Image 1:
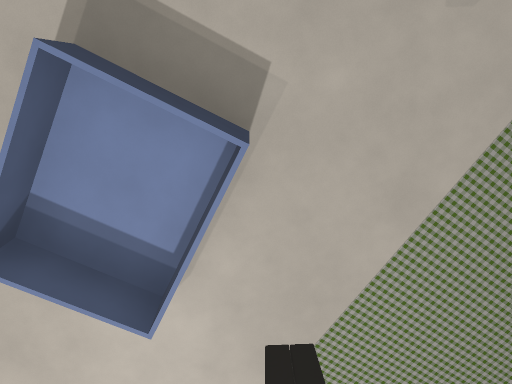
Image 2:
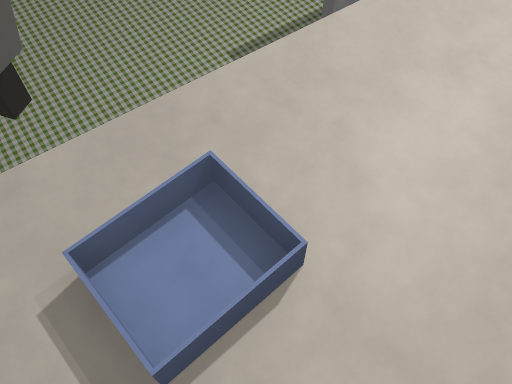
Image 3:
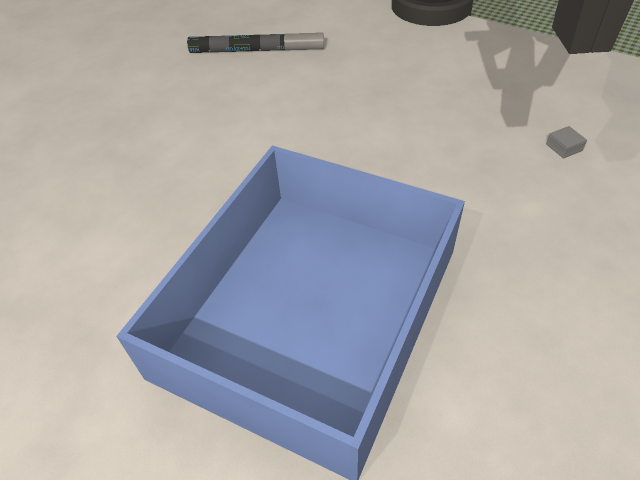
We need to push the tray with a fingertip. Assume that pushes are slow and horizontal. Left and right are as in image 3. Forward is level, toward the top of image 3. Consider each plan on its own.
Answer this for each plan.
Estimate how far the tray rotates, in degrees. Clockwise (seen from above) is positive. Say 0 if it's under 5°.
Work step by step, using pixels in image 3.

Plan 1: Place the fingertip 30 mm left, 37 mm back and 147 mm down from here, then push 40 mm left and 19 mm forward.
Center of mass: (308, 296)
Path: (457, 328) to (381, 300)
Looking along the push, its line passes 1 mm right of the center of mass.
That leaves almost no lever to turn it.
Answer: 0

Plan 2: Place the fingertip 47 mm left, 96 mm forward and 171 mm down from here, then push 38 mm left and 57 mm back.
Center of mass: (308, 296)
Path: (399, 189) to (350, 250)
Looking along the push, its line passes 2 mm left of the center of mass.
That leaves almost no lever to turn it.
Answer: 0
